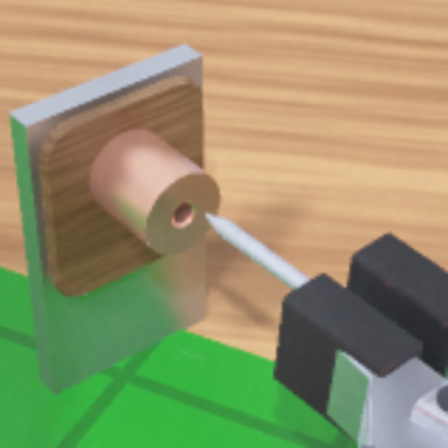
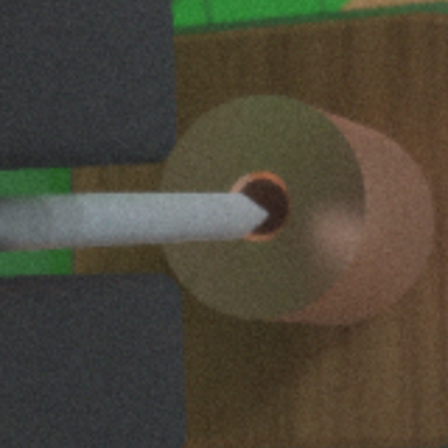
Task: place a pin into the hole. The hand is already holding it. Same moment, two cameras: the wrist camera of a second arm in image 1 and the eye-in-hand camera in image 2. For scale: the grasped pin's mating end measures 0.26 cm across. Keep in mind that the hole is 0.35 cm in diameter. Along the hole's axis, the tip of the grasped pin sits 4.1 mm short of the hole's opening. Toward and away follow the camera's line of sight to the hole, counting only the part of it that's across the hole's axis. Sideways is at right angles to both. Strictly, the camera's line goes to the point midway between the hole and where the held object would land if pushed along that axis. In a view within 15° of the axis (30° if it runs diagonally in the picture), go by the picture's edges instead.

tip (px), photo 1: [205, 214]
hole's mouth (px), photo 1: [183, 214]
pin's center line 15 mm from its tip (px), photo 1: [279, 268]
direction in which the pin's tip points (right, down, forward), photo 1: [-0.72, -0.52, 0.47]
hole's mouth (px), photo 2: [259, 206]
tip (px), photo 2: [264, 214]
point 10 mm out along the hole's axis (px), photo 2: [191, 191]
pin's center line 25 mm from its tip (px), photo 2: [24, 222]
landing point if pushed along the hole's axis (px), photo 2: [290, 220]
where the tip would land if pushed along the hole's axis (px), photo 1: [188, 201]
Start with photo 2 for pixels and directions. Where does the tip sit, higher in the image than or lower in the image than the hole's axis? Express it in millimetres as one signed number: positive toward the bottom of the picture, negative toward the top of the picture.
0
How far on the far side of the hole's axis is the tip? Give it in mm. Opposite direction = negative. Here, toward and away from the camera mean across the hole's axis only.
-2
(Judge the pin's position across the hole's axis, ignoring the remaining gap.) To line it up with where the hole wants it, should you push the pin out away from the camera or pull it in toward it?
Push out
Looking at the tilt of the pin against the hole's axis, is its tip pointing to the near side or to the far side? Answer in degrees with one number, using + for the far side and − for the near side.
-3
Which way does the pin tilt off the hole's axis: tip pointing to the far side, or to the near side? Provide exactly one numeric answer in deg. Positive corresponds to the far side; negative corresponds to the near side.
-3
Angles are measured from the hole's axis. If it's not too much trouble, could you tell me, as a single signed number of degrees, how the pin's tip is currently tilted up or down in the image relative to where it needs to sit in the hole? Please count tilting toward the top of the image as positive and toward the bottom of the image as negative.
+6°
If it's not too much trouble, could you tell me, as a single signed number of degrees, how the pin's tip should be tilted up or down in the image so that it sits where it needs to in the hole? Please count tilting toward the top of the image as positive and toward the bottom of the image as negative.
-6°
